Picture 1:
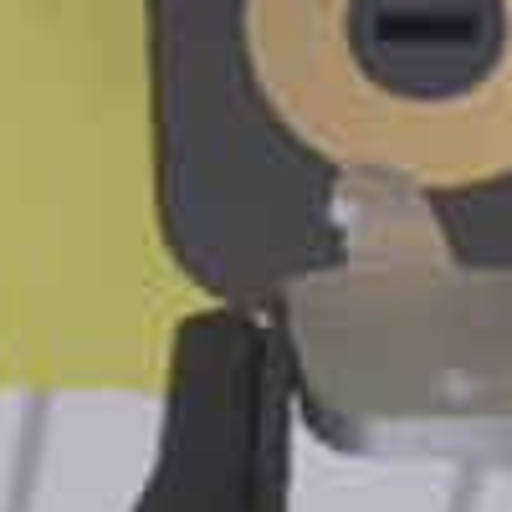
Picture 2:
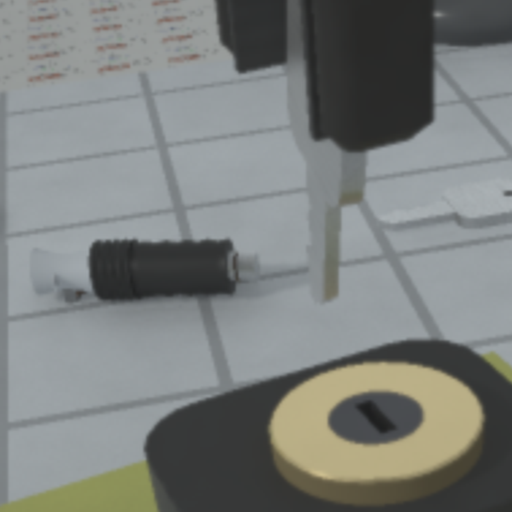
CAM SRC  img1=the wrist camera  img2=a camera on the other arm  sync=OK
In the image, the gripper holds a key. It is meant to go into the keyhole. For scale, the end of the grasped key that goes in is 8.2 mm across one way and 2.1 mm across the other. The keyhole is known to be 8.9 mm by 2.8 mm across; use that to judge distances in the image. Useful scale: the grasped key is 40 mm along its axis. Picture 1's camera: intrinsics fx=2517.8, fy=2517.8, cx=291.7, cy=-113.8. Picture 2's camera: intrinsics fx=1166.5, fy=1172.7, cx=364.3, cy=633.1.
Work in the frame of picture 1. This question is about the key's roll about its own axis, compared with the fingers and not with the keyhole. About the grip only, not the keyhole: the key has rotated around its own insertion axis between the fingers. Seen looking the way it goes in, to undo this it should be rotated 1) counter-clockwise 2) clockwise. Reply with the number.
1
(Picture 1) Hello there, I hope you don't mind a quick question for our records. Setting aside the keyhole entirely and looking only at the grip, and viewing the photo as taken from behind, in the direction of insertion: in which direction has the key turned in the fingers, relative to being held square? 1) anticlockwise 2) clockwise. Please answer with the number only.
2
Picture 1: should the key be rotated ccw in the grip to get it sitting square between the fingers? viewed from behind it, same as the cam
yes
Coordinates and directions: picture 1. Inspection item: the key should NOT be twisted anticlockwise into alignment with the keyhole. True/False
False
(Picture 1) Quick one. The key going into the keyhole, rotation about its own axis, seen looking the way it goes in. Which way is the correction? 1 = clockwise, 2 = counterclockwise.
2
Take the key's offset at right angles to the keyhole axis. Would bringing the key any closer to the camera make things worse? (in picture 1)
No
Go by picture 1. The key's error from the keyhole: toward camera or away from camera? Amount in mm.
Away from camera, 5 mm.
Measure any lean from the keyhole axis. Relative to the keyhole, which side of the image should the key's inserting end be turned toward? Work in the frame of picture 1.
Right
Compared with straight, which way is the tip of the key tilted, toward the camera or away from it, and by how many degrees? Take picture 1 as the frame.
Away from the camera, 2°
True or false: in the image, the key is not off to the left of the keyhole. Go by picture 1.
False
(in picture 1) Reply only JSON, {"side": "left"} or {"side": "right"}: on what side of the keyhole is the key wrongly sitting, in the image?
{"side": "left"}
